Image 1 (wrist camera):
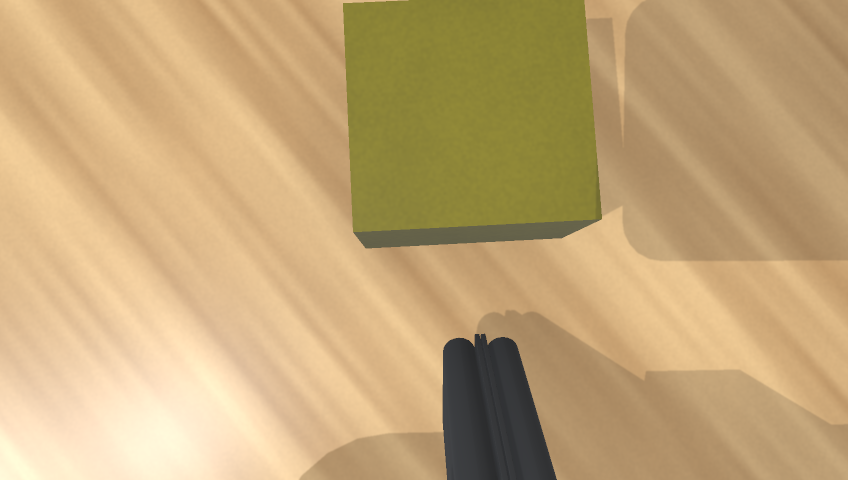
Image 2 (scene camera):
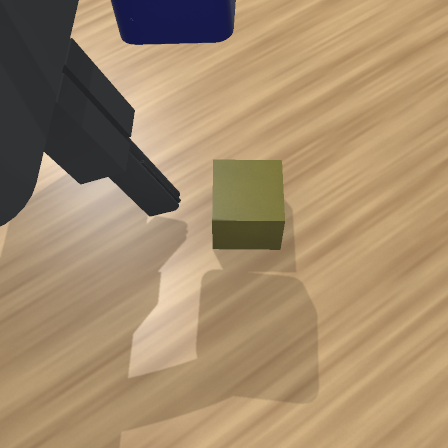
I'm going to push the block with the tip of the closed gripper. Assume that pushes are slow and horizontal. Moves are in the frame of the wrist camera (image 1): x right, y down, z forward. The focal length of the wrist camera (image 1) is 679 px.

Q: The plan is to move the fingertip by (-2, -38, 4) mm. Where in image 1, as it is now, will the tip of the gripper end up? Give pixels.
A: (463, 137)

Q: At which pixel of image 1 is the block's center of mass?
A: (463, 133)

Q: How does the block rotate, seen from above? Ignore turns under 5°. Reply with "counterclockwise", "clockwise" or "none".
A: none

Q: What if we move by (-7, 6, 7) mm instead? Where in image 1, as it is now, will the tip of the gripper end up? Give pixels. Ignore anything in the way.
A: (429, 412)

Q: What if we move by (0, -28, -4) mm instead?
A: (481, 201)

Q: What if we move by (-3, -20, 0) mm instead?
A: (457, 250)
